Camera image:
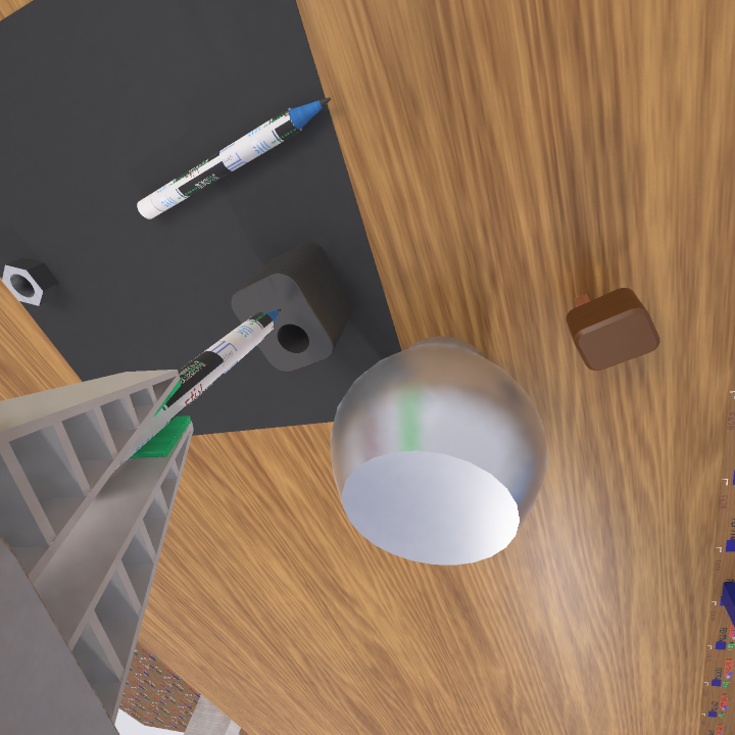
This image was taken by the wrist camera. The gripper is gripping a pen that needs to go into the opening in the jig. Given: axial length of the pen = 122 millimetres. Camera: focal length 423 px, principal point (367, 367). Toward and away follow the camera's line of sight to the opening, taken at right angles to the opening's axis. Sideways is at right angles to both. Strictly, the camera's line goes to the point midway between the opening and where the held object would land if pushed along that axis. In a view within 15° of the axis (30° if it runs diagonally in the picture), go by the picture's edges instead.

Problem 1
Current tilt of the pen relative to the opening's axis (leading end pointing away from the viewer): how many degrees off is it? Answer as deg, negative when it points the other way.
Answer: 7
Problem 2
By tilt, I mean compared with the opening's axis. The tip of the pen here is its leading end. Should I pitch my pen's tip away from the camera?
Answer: No.
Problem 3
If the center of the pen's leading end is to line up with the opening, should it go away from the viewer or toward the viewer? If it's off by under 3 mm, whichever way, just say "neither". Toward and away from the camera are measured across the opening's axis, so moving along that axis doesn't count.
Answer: Away
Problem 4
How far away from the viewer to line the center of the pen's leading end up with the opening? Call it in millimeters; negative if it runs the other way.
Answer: 13
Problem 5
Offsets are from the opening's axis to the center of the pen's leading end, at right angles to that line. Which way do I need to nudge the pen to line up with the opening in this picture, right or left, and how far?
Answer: Right, 13 mm
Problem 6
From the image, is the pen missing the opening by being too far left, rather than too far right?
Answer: Yes
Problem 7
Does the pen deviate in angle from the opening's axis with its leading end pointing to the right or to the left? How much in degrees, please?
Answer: 5° right
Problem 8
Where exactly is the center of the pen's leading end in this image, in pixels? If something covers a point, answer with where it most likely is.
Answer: (280, 309)
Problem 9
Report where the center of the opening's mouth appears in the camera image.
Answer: (293, 338)
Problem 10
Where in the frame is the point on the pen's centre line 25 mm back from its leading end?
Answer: (256, 328)
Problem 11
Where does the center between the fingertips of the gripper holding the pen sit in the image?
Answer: (160, 401)
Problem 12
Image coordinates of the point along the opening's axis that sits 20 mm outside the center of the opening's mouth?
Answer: (278, 360)
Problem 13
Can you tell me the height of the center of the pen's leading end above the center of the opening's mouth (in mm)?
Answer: 4
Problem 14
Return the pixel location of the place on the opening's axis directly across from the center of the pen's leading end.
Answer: (290, 343)
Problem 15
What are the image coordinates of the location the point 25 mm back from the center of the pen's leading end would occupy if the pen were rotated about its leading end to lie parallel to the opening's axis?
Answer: (258, 336)
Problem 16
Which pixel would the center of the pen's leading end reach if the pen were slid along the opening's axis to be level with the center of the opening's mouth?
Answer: (283, 305)
